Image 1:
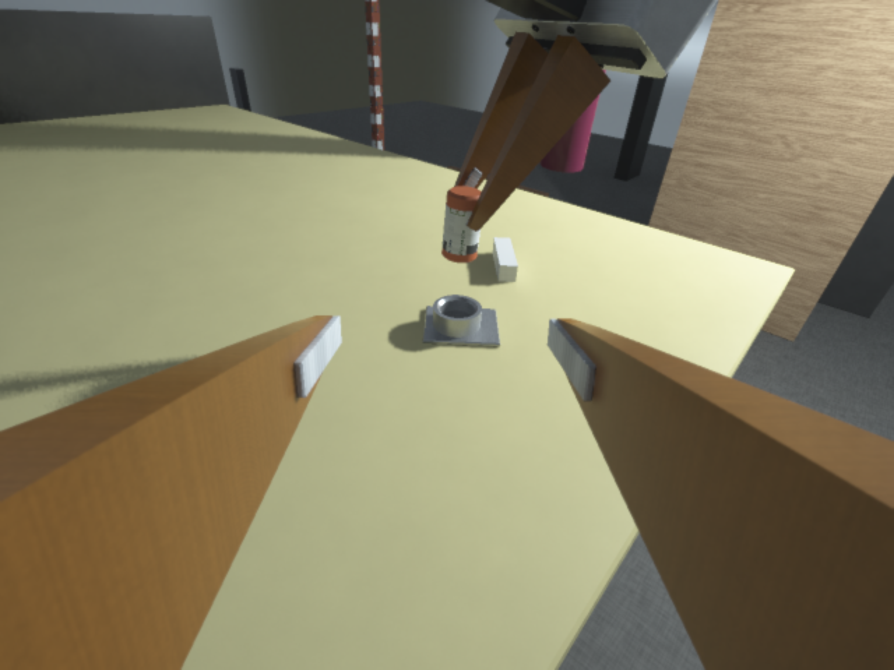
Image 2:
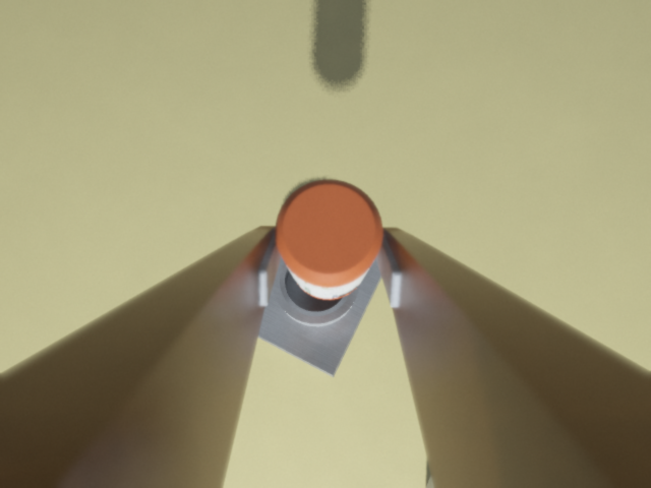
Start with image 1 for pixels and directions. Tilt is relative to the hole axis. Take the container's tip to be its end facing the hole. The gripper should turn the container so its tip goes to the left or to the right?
So the tip goes to the right.
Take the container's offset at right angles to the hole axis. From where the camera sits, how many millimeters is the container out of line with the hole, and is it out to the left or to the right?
1.3 mm, to the left
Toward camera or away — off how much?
4.8 mm away from the camera.
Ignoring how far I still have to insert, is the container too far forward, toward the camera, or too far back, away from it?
It's too far back.
